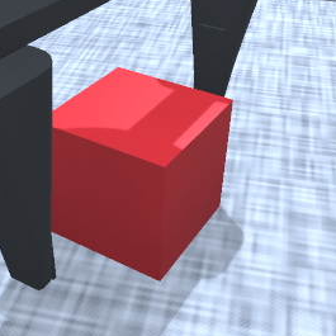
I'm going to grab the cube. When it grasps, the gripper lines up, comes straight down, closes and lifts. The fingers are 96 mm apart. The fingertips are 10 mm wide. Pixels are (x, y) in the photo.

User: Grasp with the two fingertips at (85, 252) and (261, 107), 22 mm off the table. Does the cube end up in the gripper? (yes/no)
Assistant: yes
